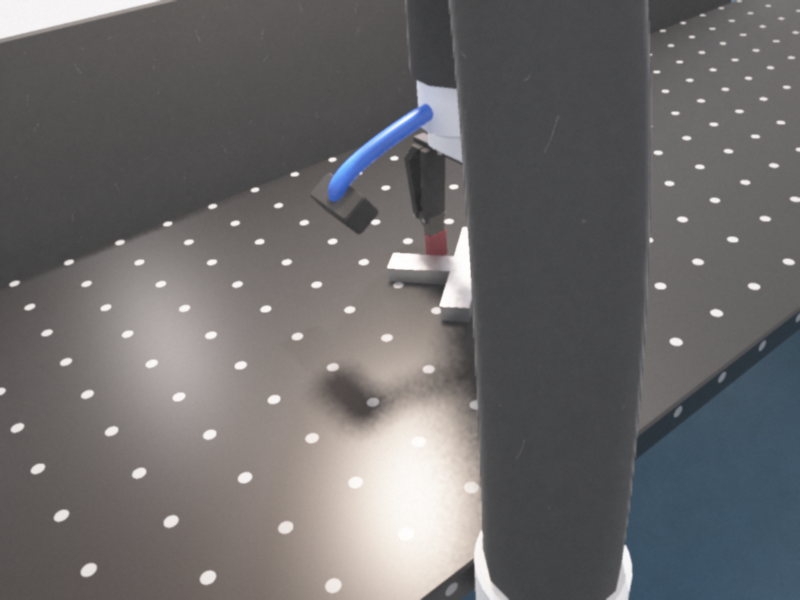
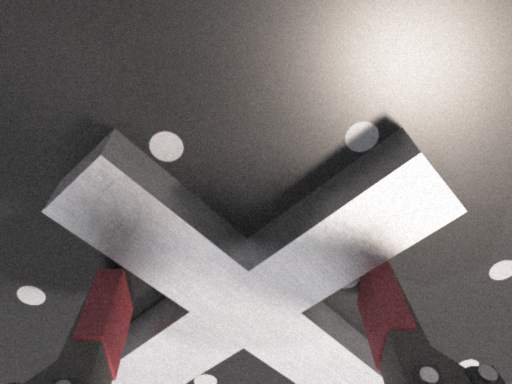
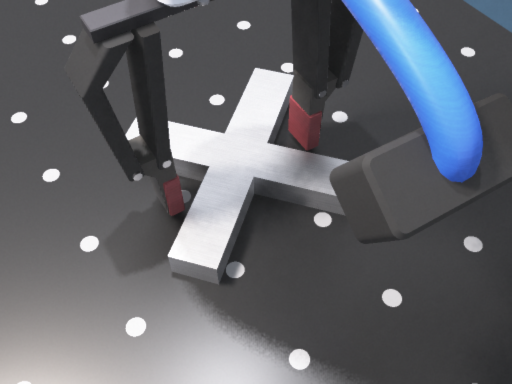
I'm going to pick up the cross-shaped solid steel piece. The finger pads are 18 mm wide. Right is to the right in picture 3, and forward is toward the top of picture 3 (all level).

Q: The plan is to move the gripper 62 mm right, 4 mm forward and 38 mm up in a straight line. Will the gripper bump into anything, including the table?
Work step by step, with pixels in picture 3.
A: Path of the gripper's tip: (239, 167) to (353, 114)
Height above the table: 4 mm to 42 mm
After 9 mm, a finger hits the cross-shaped solid steel piece at (196, 196).
Answer: Yes
